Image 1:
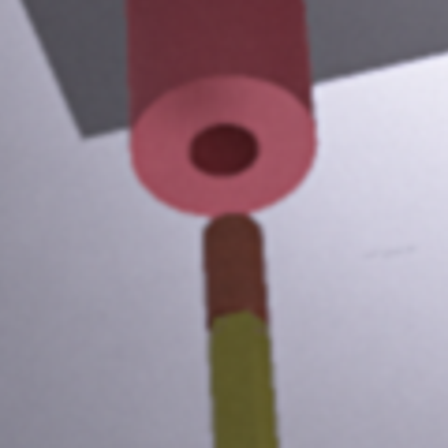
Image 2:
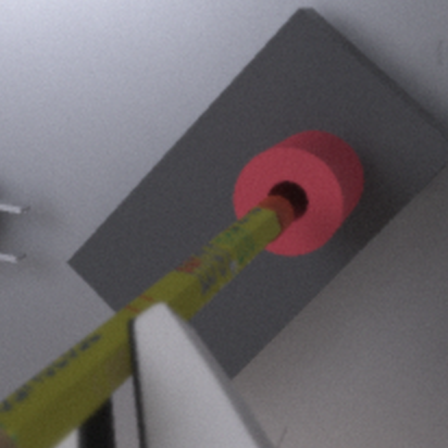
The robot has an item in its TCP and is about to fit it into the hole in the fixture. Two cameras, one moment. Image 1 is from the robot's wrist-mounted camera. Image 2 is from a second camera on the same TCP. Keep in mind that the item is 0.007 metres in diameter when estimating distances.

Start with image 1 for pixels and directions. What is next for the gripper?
It's lined up and straight, so guide it straight in.
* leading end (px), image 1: (231, 228)
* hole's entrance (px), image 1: (223, 150)
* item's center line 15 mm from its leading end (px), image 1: (238, 335)
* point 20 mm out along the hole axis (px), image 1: (232, 287)
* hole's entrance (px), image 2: (287, 201)
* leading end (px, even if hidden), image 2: (276, 213)
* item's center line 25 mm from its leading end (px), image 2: (250, 235)
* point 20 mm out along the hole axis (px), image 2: (269, 217)
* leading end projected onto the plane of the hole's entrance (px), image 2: (287, 203)
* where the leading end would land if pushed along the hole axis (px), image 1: (226, 148)
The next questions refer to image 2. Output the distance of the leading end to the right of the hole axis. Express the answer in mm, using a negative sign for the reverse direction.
0
